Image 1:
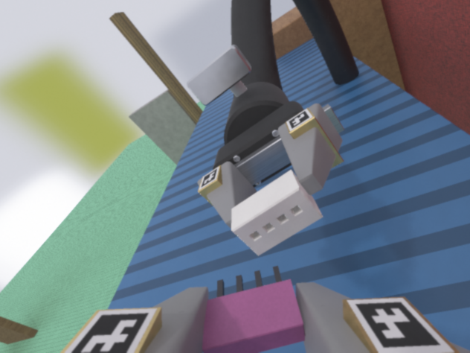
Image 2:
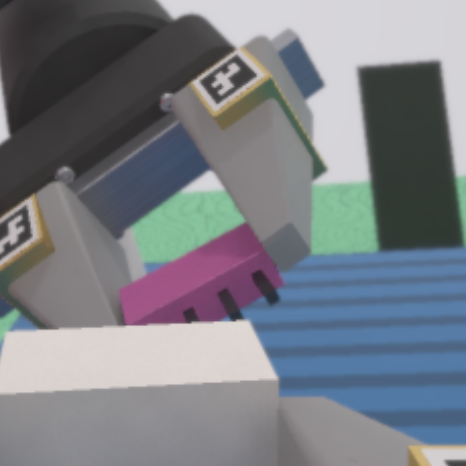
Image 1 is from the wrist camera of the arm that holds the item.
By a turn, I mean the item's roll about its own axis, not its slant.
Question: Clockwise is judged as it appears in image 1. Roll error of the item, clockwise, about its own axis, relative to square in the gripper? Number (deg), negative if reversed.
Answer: -10
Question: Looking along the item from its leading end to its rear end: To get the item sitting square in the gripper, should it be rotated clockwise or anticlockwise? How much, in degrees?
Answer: anticlockwise, 10°
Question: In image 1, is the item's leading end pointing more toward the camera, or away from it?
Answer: away
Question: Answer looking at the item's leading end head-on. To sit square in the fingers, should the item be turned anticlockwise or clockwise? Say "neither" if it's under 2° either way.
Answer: anticlockwise
